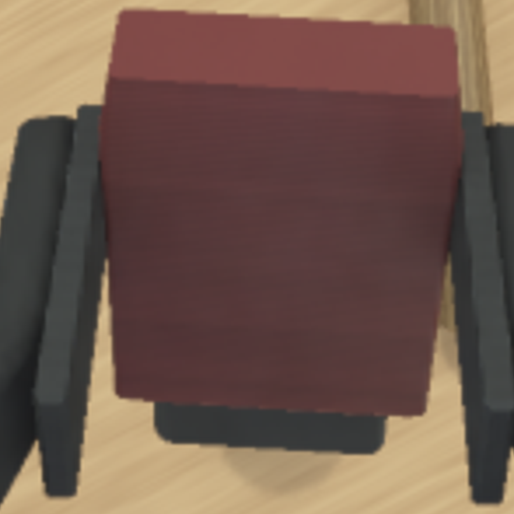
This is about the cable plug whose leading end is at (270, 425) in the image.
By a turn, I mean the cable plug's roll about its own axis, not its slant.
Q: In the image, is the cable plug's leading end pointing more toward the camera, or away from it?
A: away
